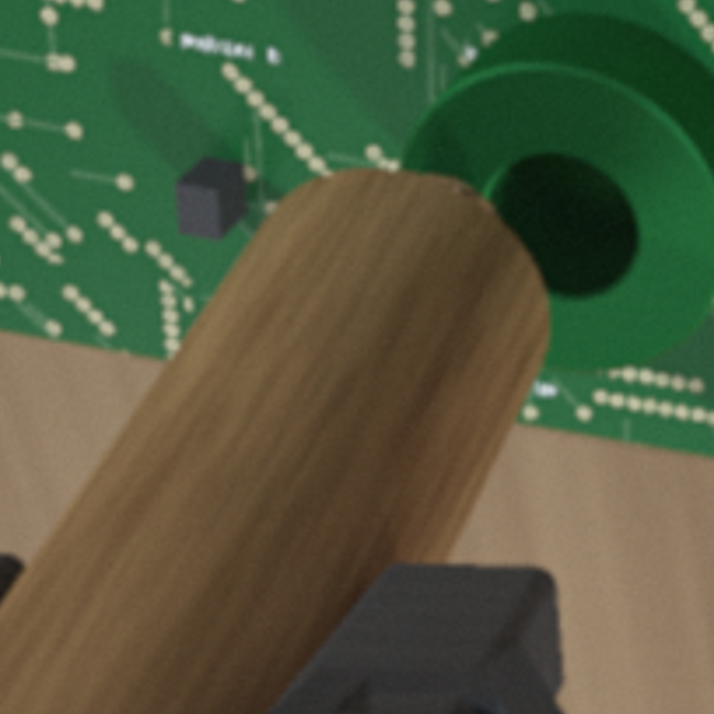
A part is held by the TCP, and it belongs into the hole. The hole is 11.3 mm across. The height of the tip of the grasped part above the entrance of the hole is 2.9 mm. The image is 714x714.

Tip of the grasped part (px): (441, 235)
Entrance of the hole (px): (561, 227)
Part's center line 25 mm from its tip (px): (338, 414)
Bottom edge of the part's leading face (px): (452, 294)
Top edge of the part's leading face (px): (428, 173)
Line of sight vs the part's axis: 31°
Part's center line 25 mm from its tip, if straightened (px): (313, 399)
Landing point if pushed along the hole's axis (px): (453, 219)
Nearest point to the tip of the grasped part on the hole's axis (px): (550, 243)

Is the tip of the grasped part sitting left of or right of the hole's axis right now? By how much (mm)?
Left, 8.0 mm

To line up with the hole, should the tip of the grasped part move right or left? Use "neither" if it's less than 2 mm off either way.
Right

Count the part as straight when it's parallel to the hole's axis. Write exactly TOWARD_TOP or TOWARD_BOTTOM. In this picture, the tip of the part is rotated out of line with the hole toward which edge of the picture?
TOWARD_TOP

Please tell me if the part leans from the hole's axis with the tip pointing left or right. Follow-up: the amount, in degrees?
Left, 3°

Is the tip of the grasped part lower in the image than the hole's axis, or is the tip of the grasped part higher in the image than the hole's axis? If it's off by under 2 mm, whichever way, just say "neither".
neither
